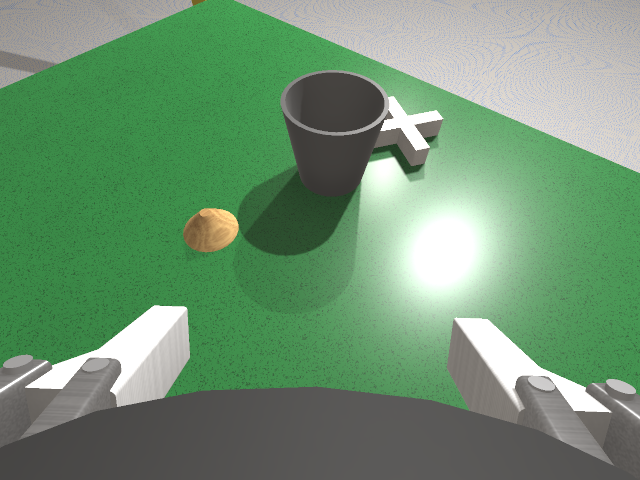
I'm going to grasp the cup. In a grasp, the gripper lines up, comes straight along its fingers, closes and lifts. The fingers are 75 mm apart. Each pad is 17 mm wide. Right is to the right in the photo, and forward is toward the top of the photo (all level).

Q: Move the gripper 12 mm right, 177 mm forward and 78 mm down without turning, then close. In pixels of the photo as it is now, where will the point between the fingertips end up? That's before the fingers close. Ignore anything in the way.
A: [334, 142]

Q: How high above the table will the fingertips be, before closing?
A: 62 mm

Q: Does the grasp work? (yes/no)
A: no

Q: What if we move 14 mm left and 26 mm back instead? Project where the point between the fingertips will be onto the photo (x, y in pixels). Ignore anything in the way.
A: [260, 440]

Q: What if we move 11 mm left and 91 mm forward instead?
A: [292, 132]

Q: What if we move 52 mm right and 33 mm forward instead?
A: [472, 246]

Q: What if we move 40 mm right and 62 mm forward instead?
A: [423, 183]

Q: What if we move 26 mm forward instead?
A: [319, 262]

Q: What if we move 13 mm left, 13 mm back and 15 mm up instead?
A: [262, 370]

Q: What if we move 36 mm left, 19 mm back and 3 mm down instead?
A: [181, 412]

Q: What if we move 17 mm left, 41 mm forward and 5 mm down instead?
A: [272, 233]
